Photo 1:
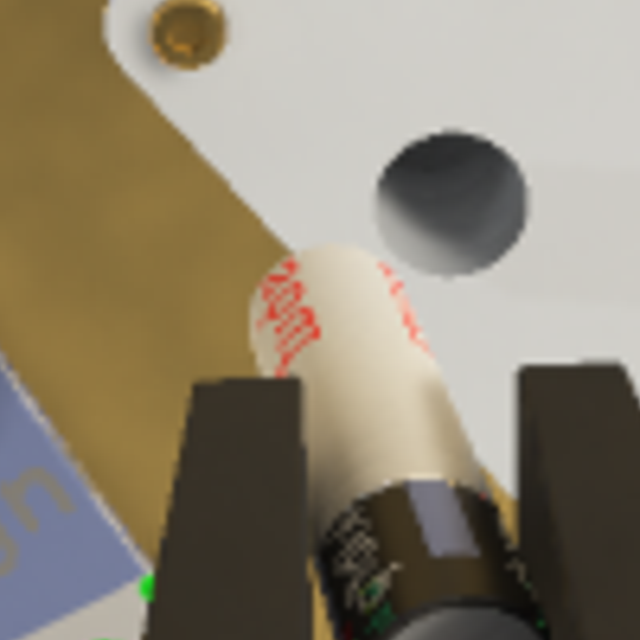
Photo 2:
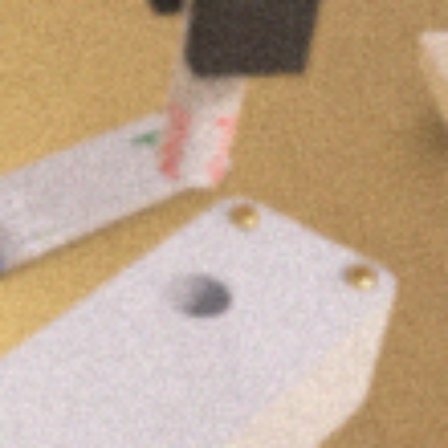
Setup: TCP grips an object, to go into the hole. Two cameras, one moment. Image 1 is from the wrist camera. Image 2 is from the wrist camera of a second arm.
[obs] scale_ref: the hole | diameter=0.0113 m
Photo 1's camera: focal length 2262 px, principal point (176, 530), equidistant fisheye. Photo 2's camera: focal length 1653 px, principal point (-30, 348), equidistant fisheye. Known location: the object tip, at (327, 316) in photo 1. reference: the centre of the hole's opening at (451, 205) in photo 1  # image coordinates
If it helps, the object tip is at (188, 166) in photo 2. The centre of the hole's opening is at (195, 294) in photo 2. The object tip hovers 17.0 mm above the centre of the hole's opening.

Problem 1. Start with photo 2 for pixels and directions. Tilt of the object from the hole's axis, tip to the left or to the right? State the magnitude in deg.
2° left
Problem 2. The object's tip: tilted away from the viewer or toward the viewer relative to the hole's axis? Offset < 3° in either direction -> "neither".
Away
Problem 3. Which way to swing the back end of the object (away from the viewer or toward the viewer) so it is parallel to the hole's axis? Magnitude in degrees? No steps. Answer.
6° away
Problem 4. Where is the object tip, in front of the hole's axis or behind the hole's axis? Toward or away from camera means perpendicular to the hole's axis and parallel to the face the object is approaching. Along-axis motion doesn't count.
Behind
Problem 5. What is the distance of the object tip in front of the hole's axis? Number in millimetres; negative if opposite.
-8
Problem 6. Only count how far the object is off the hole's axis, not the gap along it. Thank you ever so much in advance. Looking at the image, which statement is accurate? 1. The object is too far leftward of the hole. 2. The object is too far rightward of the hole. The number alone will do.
1
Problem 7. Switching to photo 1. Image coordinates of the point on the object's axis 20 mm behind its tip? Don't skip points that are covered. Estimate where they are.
(378, 459)
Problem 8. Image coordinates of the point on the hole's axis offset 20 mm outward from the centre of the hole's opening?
(475, 320)
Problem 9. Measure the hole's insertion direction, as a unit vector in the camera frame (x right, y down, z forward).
[0.03, -0.50, 0.87]
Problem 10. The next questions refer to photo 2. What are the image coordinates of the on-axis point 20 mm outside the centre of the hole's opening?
(216, 185)
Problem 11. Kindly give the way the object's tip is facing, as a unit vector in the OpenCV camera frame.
[-0.09, 0.68, 0.72]
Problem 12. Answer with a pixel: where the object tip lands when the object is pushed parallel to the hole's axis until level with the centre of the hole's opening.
(172, 257)
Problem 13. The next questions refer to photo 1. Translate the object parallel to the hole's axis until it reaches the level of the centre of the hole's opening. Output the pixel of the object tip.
(321, 219)
